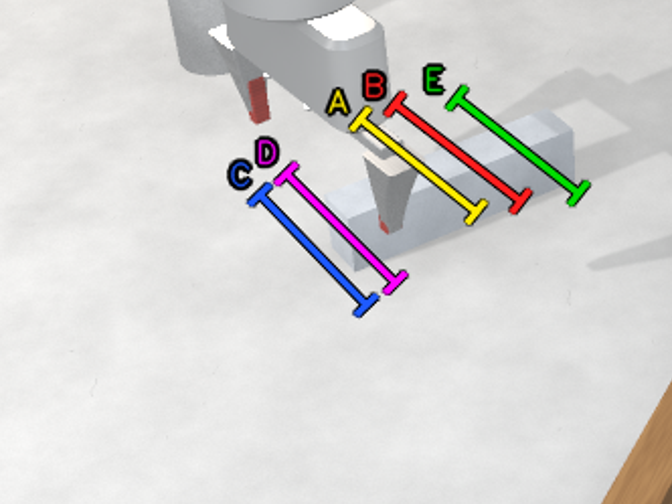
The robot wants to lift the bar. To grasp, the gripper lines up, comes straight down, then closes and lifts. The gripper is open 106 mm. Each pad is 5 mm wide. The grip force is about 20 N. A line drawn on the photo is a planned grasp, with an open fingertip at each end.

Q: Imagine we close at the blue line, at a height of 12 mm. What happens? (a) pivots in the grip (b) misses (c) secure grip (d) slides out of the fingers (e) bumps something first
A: b
